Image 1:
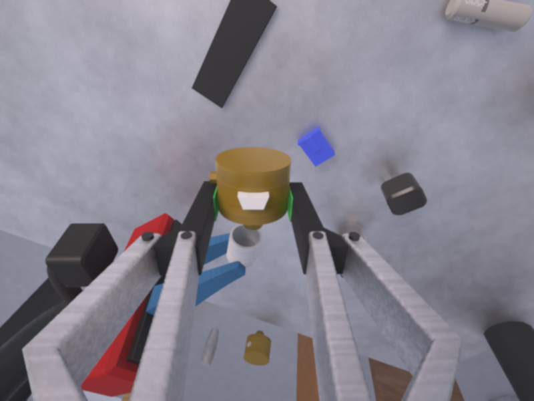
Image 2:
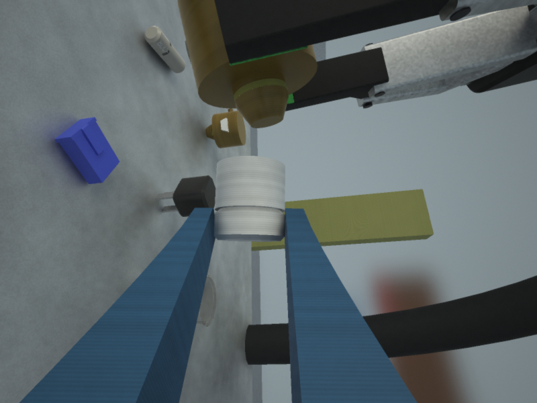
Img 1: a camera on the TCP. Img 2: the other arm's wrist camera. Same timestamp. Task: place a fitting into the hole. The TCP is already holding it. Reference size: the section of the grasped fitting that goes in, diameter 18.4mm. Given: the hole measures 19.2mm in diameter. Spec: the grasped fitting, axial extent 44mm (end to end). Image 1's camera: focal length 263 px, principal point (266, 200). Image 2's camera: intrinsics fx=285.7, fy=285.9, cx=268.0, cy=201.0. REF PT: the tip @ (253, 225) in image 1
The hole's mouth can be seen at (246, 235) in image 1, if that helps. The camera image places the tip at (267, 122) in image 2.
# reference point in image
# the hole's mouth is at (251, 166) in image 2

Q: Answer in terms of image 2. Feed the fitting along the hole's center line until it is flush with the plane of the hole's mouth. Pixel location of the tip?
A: (266, 168)
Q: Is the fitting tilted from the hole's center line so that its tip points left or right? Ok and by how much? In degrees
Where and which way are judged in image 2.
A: right, 14°
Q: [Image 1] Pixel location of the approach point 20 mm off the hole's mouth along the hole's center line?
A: (250, 215)
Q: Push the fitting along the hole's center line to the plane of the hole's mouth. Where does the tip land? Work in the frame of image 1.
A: (249, 241)
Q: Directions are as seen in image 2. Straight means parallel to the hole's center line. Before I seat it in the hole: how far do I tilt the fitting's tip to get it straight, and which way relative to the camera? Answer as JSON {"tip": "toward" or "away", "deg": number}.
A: {"tip": "toward", "deg": 8}
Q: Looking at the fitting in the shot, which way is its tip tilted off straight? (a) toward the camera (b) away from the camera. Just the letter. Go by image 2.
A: b
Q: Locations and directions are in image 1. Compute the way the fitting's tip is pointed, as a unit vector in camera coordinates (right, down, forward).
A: [-0.03, 0.88, 0.47]
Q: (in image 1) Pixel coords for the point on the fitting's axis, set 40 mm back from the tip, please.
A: (253, 164)
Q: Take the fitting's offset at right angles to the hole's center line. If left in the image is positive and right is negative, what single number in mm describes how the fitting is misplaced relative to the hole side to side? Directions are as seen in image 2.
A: -5.0 mm
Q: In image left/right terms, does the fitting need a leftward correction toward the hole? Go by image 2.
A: Yes
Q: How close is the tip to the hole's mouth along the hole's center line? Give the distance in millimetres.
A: 16.5 mm
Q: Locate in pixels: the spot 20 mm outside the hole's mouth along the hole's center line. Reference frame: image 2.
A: (252, 109)
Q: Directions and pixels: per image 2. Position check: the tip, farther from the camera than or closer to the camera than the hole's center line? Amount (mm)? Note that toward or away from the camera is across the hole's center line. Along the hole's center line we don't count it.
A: farther, 1.9 mm
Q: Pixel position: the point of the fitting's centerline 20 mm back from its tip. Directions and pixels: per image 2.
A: (254, 66)
